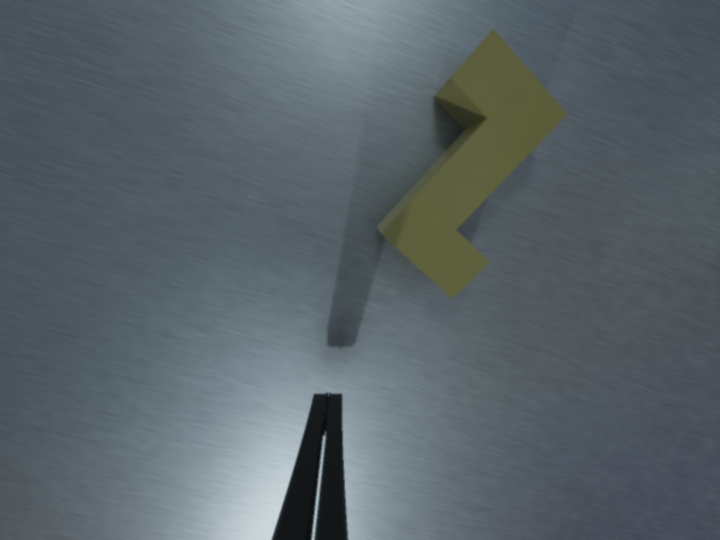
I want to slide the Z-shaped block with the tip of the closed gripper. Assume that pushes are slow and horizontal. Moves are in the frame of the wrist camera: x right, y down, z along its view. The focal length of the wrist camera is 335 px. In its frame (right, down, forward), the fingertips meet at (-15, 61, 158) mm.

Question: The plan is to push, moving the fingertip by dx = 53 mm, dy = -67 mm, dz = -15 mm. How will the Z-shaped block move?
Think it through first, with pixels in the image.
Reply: The push goes from (328, 400) to (447, 257).
In the image, it goes mostly up.
The center of mass is at (460, 177).
The push's line passes right of the center of mass.
Pushing up, right of the center of mass, turns it counterclockwise.
Answer: It slides, and turns counterclockwise by about 10° (seen from above).
